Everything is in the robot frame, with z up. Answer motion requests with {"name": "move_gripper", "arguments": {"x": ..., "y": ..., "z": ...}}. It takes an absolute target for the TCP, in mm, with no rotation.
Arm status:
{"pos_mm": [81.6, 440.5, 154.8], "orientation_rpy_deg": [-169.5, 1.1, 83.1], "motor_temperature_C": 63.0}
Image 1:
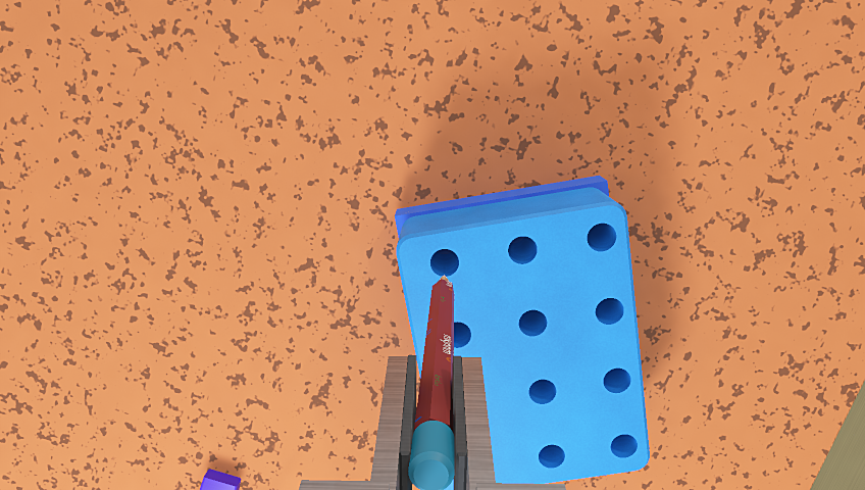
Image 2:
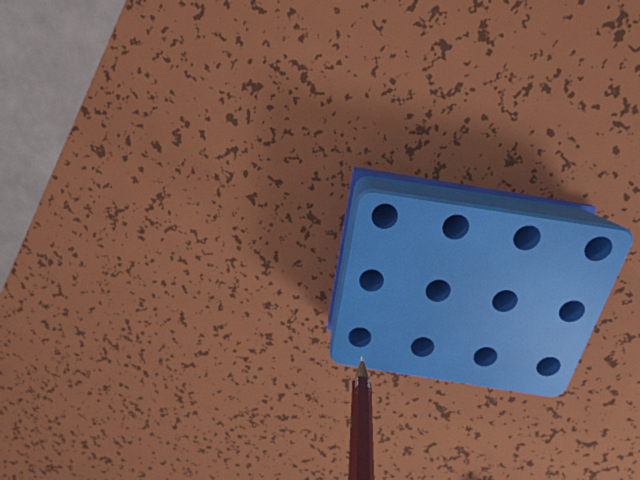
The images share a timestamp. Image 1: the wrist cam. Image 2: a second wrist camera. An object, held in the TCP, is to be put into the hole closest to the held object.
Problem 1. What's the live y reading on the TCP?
440.5
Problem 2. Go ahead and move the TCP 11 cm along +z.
{"name": "move_gripper", "arguments": {"x": 81.6, "y": 440.5, "z": 264.8}}
